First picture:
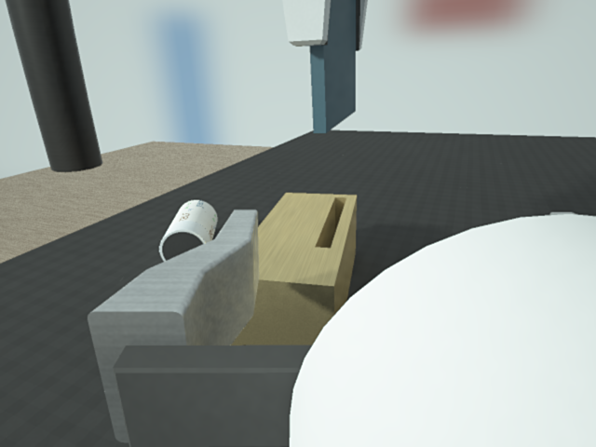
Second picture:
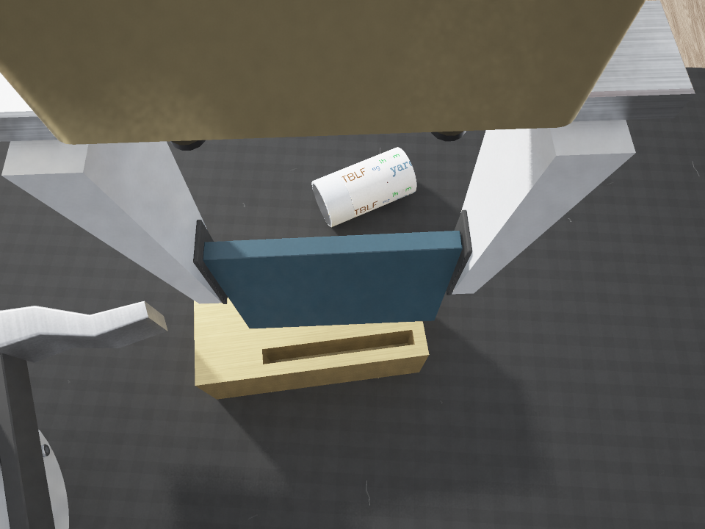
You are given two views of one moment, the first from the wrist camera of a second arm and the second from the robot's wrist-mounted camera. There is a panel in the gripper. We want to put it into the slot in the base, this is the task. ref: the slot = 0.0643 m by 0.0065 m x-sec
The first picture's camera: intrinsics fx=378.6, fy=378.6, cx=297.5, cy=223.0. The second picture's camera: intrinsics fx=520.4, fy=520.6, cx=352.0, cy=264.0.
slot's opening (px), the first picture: [333, 218]
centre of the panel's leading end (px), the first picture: [337, 120]
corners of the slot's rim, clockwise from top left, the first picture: [335, 197], [346, 197], [330, 248], [314, 247]
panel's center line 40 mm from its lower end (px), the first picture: [336, 18]
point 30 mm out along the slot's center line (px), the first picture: [333, 156]
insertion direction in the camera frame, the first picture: [0.04, 0.92, 0.38]
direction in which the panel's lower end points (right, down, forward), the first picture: [0.06, 0.92, 0.39]
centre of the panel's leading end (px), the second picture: [341, 318]
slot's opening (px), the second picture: [338, 346]
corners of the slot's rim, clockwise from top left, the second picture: [262, 349], [412, 329], [414, 344], [262, 364]
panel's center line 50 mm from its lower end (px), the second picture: [333, 256]
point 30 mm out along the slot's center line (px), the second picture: [336, 326]
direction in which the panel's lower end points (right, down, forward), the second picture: [0.02, 0.41, 0.91]
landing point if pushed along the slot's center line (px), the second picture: [344, 350]
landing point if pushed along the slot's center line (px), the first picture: [337, 217]
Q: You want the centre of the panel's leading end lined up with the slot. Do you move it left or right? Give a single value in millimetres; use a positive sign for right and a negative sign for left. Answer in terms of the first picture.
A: -2.0
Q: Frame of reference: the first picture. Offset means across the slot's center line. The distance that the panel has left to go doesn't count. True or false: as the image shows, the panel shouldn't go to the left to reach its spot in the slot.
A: False
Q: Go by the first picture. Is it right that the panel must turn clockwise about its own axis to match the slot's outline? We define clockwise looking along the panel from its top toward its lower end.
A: no
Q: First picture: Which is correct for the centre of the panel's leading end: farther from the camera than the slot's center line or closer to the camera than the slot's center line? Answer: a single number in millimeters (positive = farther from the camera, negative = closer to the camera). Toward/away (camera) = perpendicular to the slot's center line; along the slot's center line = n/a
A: 1.9
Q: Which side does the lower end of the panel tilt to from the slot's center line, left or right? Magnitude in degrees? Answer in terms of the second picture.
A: right, 1°
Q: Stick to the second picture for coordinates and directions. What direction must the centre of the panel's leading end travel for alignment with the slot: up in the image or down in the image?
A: up
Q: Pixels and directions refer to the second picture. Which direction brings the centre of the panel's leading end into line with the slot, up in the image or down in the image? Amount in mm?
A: up, 1.4 mm
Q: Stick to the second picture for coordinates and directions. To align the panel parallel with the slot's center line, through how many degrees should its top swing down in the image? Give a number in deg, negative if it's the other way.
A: 1
